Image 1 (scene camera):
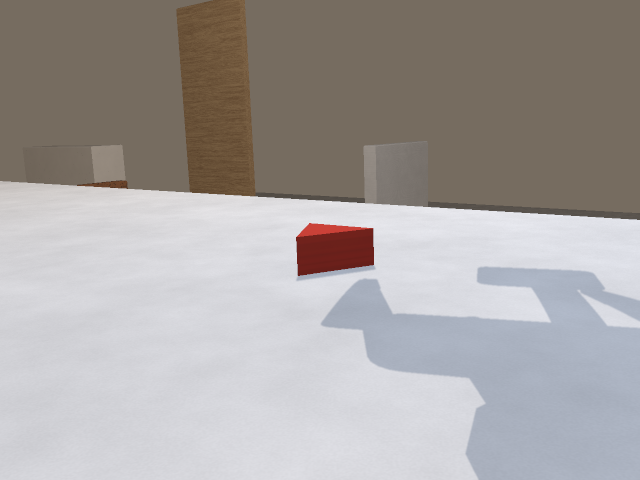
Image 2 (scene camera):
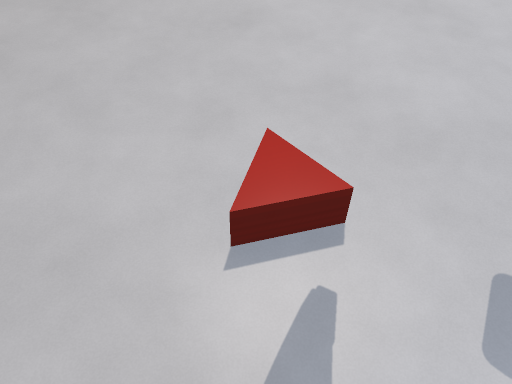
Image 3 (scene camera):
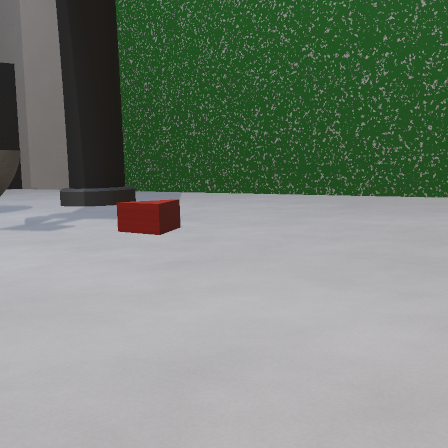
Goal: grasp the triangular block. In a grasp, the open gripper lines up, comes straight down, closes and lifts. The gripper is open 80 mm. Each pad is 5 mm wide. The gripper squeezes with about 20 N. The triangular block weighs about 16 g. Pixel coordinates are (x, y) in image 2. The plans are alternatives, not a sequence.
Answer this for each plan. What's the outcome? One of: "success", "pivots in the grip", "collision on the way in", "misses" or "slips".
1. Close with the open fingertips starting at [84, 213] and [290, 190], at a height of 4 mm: collision on the way in
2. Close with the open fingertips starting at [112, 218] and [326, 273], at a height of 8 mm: misses
